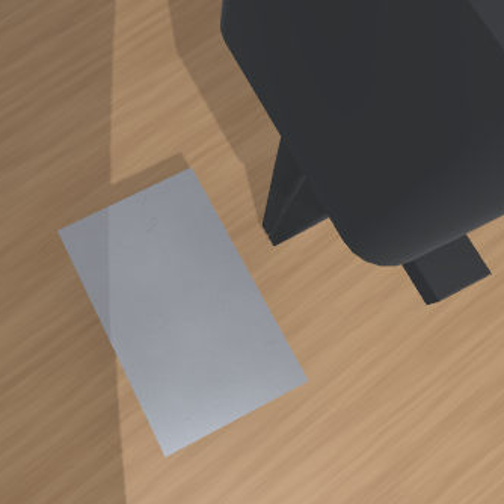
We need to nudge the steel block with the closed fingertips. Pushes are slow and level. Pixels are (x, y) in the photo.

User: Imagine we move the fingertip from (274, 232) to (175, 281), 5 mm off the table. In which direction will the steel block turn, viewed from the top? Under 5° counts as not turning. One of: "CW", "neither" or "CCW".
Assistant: CCW
